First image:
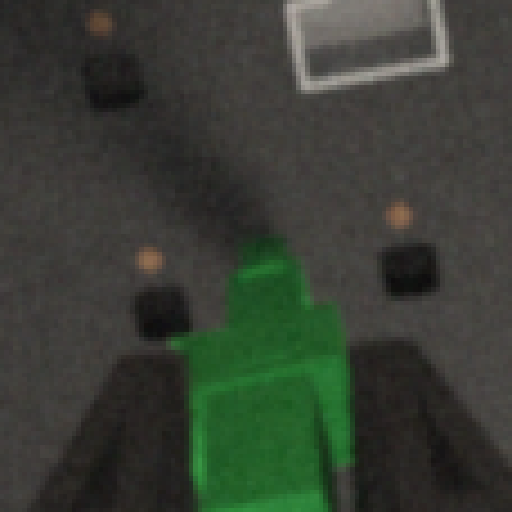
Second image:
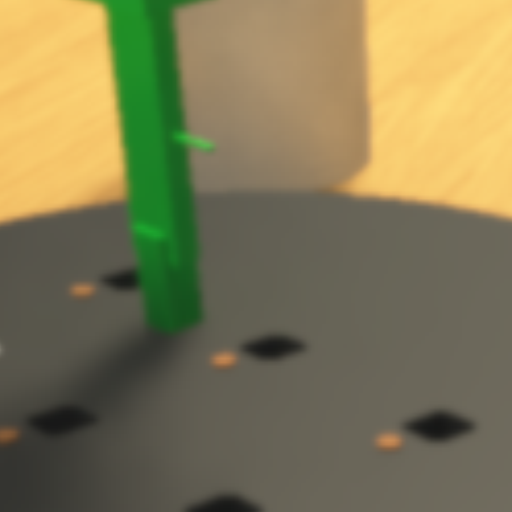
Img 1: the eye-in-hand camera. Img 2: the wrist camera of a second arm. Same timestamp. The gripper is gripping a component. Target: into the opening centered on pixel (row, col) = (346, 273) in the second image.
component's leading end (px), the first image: [267, 260]
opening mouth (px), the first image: [161, 314]
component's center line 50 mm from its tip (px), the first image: [271, 454]
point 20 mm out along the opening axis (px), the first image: [153, 392]
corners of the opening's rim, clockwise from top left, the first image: [129, 293], [183, 284], [193, 335], [140, 344]
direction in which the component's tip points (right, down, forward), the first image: [0.07, -0.22, 0.97]
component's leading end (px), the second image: [174, 322]
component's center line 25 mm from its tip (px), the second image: [145, 64]
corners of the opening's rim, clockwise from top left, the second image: [234, 346], [278, 331], [312, 347], [267, 362]
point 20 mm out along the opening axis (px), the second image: [260, 137]
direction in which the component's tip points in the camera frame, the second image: [0.03, 0.88, 0.48]
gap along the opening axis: 0 mm
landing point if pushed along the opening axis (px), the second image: [175, 324]
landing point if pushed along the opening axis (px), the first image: [266, 259]

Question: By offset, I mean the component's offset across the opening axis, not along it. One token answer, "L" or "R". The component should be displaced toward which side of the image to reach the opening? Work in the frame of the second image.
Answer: R

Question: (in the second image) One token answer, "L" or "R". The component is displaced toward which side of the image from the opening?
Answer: L

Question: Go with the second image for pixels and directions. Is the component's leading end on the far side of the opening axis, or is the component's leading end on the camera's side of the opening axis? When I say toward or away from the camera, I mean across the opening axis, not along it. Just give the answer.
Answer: far side

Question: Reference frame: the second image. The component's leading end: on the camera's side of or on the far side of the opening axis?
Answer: far side

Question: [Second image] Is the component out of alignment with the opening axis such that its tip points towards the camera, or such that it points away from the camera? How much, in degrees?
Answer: away, 1°

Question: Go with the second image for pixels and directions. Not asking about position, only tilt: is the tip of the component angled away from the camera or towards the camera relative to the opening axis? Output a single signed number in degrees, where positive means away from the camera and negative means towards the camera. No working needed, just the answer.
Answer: 1

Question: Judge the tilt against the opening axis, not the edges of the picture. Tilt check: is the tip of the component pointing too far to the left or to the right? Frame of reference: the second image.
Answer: right

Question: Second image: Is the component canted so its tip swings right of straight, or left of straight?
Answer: Right

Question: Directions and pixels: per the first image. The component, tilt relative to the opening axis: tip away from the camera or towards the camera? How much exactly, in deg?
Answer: away, 2°

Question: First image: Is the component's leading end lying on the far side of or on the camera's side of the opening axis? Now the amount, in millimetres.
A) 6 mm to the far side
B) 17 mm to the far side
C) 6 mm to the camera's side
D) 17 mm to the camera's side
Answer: C

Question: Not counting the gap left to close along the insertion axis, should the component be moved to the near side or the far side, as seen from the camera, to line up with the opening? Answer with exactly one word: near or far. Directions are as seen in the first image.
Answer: far
